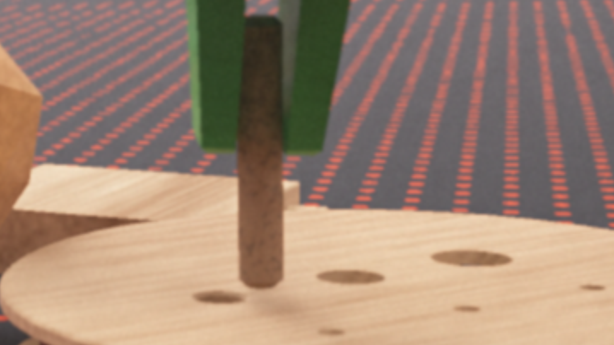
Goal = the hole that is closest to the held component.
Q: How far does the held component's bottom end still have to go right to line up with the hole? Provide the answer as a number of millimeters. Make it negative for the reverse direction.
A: -5.0

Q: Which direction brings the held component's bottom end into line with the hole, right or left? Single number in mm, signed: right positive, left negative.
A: -5.0

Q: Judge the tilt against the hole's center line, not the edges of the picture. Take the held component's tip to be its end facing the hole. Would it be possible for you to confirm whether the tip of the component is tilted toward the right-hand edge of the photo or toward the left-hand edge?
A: It is tilted toward the right-hand edge.

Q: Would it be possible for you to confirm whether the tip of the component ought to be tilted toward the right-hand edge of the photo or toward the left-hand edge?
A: It ought to be tilted toward the left-hand edge.

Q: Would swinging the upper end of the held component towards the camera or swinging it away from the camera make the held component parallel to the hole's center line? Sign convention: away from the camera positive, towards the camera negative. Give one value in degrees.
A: 2

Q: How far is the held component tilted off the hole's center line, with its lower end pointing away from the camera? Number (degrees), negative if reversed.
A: 2

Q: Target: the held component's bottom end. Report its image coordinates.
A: (261, 285)

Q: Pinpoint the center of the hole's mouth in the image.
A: (220, 297)

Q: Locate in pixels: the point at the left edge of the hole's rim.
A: (195, 296)

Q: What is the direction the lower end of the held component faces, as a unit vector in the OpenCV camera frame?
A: [0.06, 0.96, 0.27]

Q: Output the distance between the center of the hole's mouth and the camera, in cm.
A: 25.0 cm

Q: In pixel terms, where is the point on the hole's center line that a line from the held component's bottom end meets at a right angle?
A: (220, 285)

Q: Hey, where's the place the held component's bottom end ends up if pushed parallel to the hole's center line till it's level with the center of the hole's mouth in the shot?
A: (260, 297)

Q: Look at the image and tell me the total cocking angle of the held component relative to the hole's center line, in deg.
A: 3 degrees
